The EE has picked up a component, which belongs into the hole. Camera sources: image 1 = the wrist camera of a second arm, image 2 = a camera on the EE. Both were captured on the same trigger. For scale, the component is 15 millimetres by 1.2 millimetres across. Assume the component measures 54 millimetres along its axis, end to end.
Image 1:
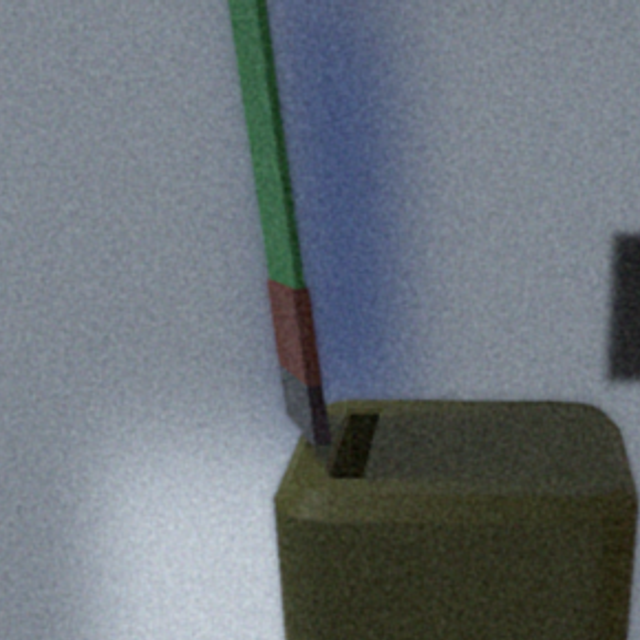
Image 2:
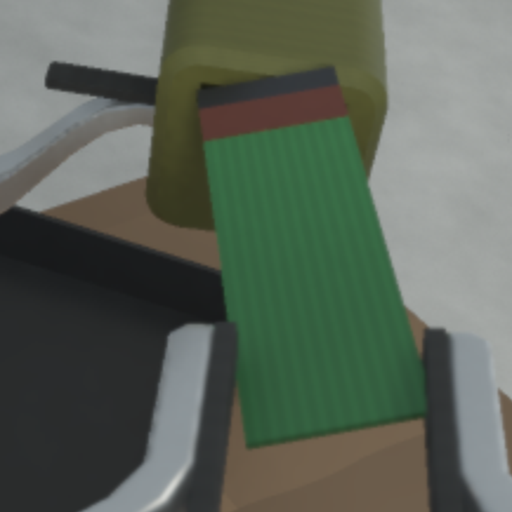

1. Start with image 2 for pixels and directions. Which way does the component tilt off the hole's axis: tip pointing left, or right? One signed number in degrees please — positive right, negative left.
-7
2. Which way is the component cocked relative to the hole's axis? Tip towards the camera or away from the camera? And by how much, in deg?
away, 5°
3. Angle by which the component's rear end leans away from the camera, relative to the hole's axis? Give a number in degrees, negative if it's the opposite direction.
-5
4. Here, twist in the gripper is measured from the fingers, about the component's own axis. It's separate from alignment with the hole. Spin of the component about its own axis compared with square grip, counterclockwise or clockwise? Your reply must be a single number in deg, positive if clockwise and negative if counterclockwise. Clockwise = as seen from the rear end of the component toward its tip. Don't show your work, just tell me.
-8
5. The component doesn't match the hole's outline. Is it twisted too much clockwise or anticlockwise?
anticlockwise
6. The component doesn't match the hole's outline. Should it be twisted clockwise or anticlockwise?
clockwise
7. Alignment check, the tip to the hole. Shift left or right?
right
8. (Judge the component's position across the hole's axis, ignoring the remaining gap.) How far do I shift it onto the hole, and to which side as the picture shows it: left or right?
0.8 mm to the right
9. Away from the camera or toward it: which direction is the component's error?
Toward the camera.
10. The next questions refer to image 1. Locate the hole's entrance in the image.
(355, 440)
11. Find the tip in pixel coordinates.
(307, 428)
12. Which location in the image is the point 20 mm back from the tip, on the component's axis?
(262, 121)
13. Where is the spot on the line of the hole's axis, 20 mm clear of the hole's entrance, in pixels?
(342, 140)
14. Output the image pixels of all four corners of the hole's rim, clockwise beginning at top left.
(350, 409), (380, 409), (361, 477), (327, 476)
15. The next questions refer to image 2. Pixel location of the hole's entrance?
(272, 104)
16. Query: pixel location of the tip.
(266, 83)
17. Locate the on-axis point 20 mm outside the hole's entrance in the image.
(269, 220)
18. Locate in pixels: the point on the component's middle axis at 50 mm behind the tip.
(332, 392)
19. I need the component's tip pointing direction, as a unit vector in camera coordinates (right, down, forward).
[-0.13, -0.67, 0.73]
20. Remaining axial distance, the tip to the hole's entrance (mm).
1.2 mm
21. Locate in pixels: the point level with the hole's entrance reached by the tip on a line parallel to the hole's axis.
(266, 76)
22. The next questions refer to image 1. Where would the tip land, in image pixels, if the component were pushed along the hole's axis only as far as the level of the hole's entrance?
(308, 445)
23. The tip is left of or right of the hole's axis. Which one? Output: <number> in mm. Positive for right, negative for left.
-3.5
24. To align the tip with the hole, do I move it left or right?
right
